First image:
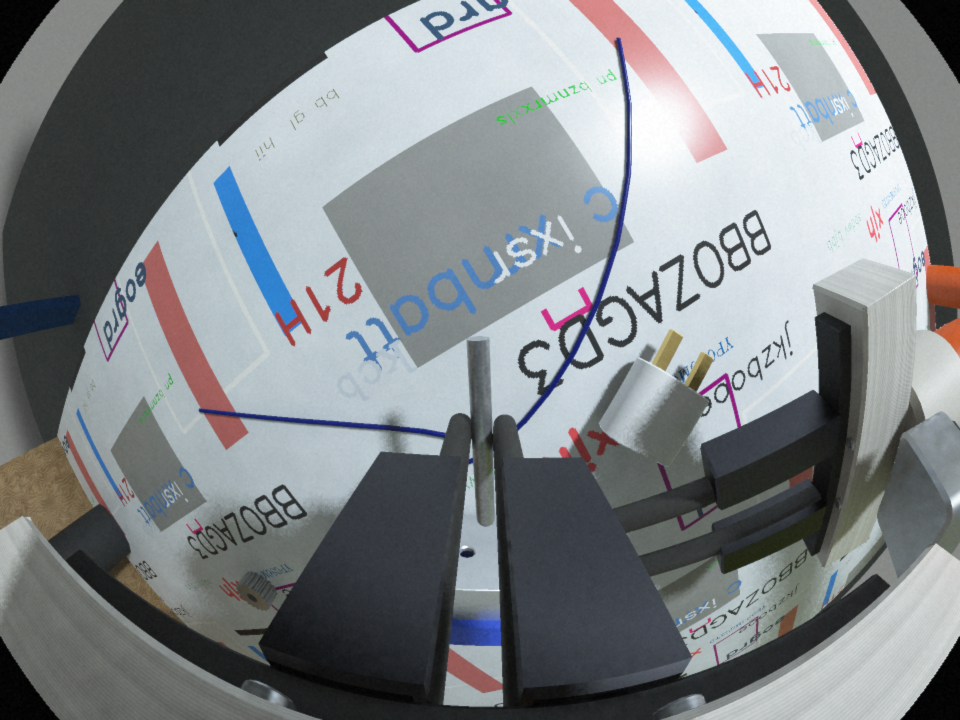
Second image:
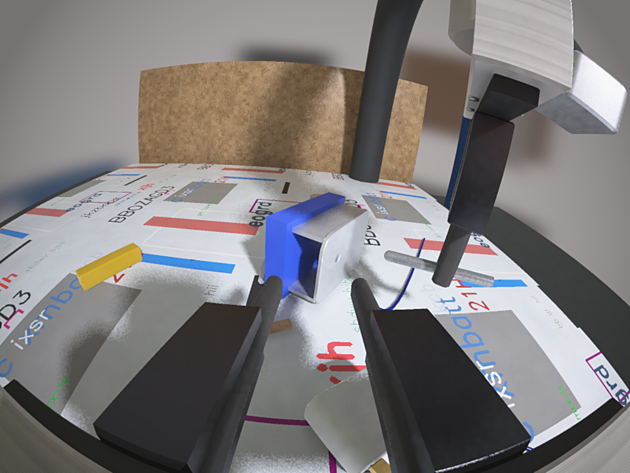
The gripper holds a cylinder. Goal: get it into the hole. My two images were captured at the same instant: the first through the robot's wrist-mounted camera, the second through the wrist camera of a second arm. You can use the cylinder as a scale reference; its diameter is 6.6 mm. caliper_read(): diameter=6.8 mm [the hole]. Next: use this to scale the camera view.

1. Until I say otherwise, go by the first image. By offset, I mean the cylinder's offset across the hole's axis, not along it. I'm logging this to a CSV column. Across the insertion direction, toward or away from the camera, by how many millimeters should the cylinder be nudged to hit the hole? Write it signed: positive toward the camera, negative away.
-18.4

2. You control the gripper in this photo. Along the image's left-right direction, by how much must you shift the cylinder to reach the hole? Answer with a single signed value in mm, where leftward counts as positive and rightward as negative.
+7.3 mm

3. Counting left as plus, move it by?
7.3 mm

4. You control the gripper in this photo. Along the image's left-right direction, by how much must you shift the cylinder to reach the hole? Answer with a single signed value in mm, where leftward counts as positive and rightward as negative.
+7.3 mm

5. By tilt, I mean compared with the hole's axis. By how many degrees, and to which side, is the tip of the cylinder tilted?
4° to the right

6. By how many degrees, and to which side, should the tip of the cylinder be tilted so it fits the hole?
4° to the left

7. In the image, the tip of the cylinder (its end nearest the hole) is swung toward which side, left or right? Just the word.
right

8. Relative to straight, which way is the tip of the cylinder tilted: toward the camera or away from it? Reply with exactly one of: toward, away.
away

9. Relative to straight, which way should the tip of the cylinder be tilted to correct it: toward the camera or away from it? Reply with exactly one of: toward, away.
toward
